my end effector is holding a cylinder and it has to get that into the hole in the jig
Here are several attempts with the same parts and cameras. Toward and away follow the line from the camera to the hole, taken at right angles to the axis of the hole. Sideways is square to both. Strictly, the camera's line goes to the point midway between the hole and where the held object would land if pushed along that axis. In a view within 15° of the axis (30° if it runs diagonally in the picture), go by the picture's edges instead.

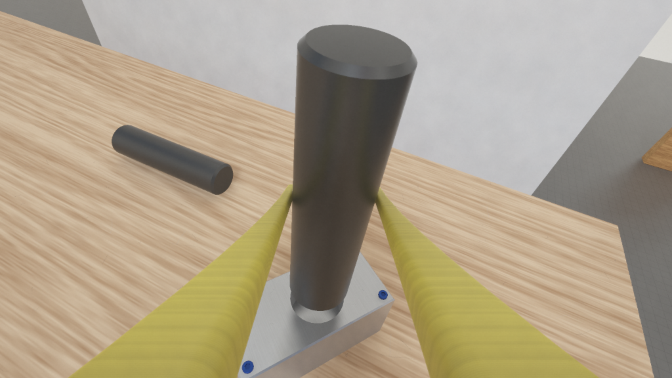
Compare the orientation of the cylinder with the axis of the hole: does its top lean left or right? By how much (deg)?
2° right
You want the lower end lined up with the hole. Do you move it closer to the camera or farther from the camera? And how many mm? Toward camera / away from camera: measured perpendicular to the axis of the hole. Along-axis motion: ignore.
3.3 mm farther
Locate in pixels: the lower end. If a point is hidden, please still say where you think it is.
[319, 284]
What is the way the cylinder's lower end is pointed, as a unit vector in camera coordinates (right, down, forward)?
[-0.11, 0.70, 0.71]

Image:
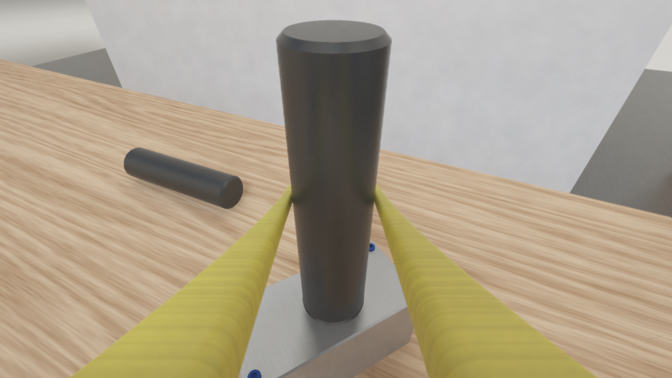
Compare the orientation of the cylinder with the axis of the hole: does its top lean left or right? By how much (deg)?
0°
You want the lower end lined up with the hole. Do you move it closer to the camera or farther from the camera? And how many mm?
0.1 mm closer
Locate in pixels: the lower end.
[333, 295]
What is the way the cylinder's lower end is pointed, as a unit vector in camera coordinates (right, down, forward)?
[0.00, 0.78, 0.63]

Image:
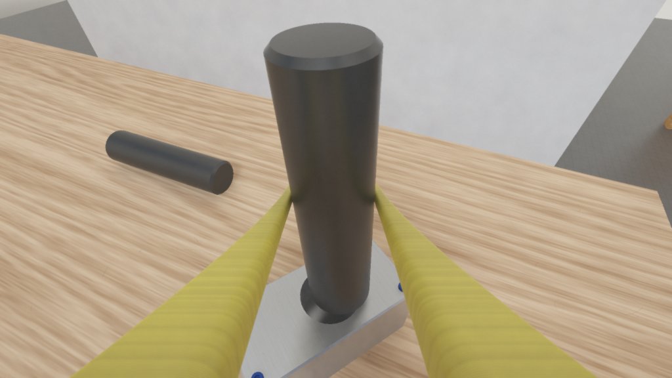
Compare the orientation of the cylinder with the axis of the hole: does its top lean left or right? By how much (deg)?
3° left
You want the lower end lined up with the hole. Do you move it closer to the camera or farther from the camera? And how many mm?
2.7 mm closer
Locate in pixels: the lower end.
[339, 287]
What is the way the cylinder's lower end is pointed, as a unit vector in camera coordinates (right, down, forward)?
[0.05, 0.72, 0.69]

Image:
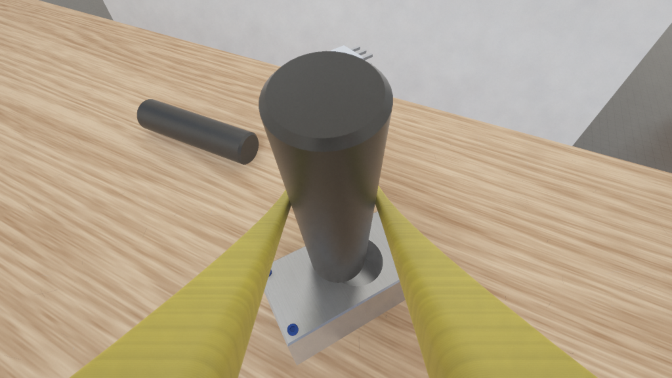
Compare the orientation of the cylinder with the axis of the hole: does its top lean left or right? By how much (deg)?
1° left
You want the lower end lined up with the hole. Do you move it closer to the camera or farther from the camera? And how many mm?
0.2 mm closer
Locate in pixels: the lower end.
[337, 256]
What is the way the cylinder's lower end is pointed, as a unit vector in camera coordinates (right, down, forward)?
[0.04, 0.48, 0.88]

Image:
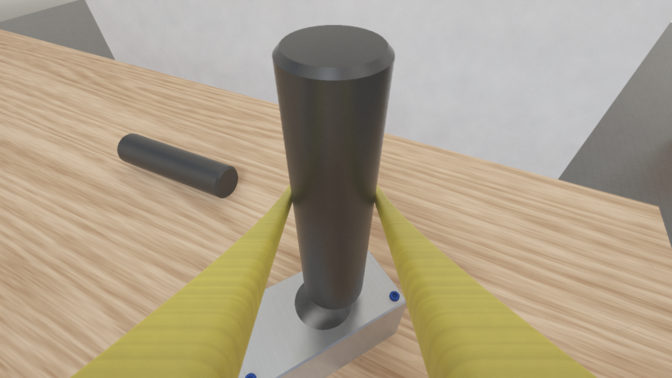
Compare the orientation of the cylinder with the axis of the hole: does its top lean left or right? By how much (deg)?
0°
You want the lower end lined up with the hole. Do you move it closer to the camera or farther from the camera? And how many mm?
4.8 mm closer
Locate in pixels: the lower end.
[333, 282]
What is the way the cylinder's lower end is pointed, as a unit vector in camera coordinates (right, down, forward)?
[0.00, 0.69, 0.72]

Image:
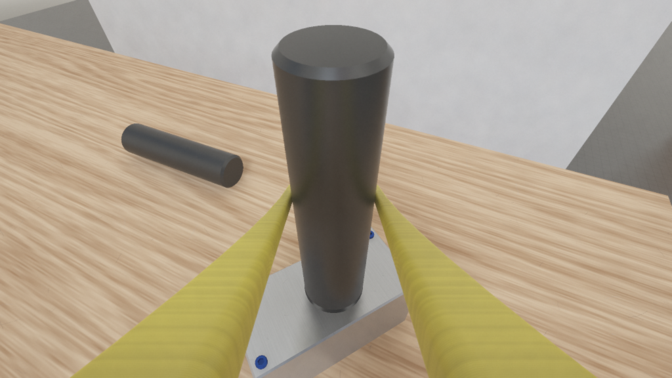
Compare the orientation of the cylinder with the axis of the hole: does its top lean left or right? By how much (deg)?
0°
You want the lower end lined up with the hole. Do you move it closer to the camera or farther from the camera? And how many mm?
0.2 mm farther
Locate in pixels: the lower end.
[333, 282]
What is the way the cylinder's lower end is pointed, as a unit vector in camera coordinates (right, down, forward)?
[0.00, 0.69, 0.72]

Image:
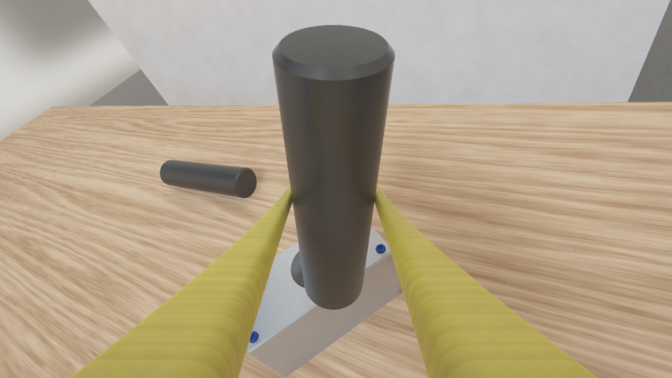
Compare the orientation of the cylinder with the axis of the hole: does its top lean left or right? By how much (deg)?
15° right
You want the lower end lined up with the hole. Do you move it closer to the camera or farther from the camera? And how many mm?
20.4 mm farther
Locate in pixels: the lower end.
[333, 282]
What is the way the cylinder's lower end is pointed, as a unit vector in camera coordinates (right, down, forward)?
[0.00, 0.69, 0.72]

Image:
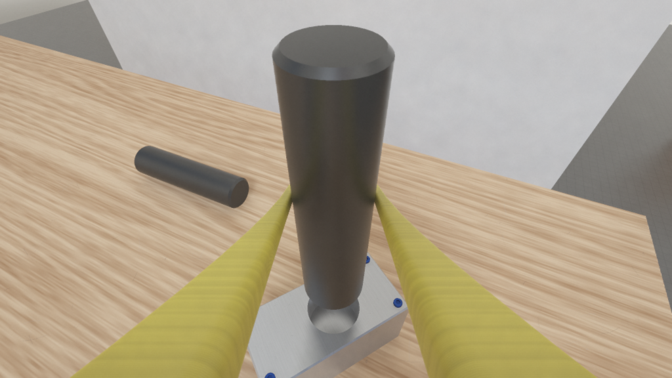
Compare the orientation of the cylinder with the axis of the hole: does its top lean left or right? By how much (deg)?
0°
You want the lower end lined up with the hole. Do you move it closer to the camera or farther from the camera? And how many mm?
0.0 mm
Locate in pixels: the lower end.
[333, 282]
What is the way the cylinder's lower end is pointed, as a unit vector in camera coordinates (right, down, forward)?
[0.00, 0.69, 0.72]
